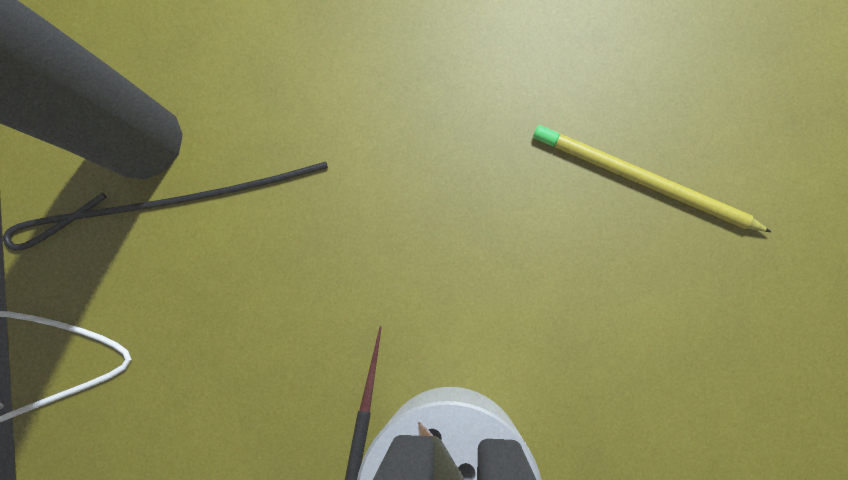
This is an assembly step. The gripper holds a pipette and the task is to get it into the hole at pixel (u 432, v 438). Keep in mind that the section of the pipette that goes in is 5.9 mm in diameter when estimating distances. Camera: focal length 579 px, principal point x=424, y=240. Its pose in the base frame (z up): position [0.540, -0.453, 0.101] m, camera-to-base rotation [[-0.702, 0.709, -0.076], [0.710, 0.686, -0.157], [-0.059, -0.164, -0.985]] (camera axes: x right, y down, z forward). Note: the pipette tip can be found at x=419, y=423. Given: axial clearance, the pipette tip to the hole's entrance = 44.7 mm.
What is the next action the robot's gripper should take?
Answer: Tilt the pipette's rear end 8° to the left, pivoting on its tip. Move the pipette 2 mm to the right and 12 mm toward the bottom of the picture. Then slide it straight in.
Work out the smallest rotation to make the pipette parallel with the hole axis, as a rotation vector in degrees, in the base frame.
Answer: [6, 5, 0]
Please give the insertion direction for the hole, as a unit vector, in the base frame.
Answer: [0.00, 0.00, -1.00]
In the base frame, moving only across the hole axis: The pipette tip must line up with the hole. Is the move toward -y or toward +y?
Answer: +y
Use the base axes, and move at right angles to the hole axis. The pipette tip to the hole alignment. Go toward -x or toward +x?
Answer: +x
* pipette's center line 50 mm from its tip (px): x=432, y=452
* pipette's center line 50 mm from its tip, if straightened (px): x=406, y=452
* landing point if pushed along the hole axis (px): x=426, y=407
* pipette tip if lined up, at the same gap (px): x=426, y=461
